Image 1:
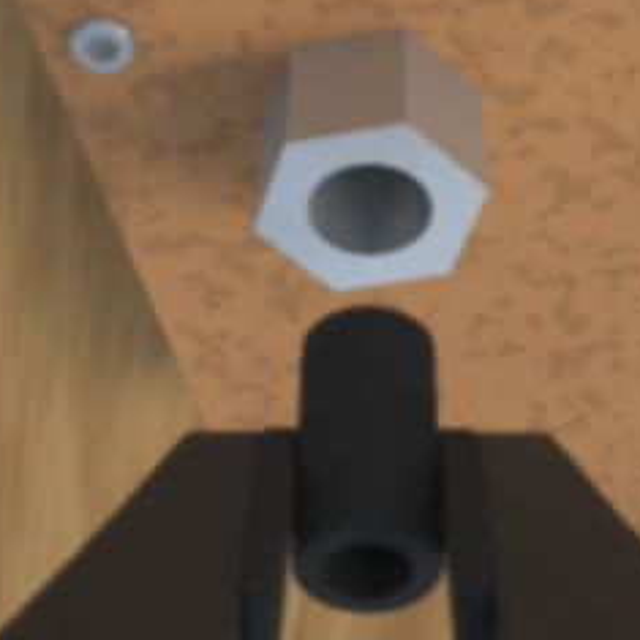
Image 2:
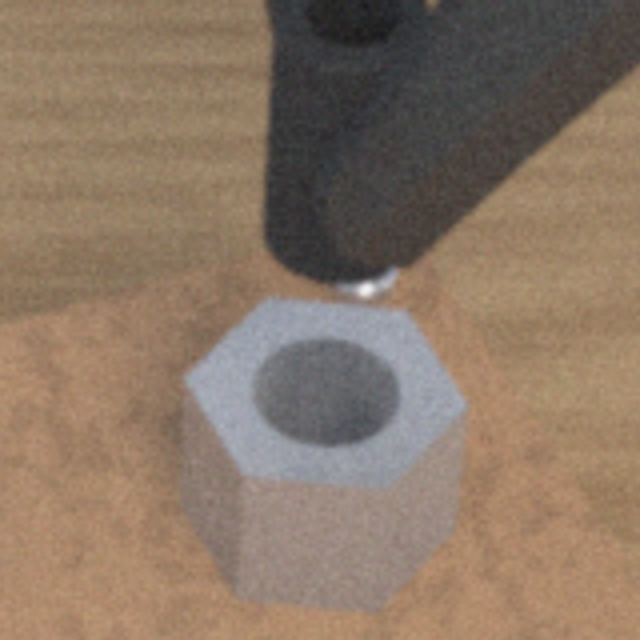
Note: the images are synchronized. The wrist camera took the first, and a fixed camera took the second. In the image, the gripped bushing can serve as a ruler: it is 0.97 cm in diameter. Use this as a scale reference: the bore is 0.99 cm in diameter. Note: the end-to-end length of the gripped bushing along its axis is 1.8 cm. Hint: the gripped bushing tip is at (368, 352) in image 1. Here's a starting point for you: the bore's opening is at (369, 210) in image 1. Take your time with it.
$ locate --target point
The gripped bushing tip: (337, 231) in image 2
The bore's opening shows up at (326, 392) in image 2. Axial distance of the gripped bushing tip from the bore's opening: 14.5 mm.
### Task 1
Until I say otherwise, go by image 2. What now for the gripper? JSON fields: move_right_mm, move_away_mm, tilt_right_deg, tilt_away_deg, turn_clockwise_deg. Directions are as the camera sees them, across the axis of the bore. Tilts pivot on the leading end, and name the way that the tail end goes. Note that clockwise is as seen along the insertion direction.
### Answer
{"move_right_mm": 0.0, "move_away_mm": -0.1, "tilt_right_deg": 0, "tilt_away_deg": 0, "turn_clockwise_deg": 0}
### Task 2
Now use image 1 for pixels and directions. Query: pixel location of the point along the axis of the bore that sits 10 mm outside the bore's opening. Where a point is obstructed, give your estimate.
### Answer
(369, 305)
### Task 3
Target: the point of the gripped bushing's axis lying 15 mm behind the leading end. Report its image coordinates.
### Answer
(367, 530)
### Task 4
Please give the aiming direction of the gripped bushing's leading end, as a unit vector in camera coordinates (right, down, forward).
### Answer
[-0.01, -0.60, 0.80]
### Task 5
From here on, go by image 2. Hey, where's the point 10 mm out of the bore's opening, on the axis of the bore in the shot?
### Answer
(334, 282)
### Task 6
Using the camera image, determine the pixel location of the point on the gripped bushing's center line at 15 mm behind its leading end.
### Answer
(350, 52)
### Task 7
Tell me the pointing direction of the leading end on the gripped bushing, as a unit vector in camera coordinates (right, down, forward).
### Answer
[-0.03, 0.56, 0.82]
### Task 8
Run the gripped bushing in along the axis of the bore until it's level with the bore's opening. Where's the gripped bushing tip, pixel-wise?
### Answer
(325, 391)
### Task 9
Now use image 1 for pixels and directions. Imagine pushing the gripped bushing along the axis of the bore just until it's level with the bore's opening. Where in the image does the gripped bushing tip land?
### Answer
(369, 210)
